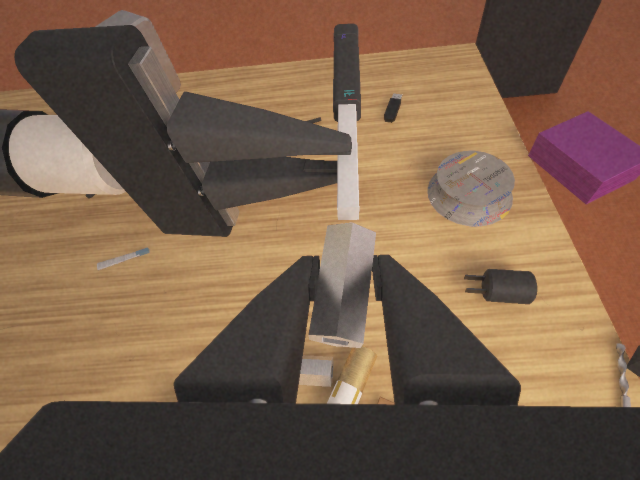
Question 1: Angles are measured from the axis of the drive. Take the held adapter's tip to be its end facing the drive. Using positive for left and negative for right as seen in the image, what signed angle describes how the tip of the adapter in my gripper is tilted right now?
-8°
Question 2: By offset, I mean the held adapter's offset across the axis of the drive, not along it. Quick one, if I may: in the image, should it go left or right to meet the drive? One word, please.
left
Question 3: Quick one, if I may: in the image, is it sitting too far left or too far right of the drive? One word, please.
right
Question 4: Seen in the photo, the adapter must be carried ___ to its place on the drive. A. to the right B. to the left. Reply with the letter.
B
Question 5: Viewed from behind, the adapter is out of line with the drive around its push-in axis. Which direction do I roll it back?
Counterclockwise
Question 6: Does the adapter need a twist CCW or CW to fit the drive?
It needs a 5° twist CCW.
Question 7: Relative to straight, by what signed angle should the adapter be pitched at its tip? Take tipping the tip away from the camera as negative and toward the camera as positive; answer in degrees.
-8°
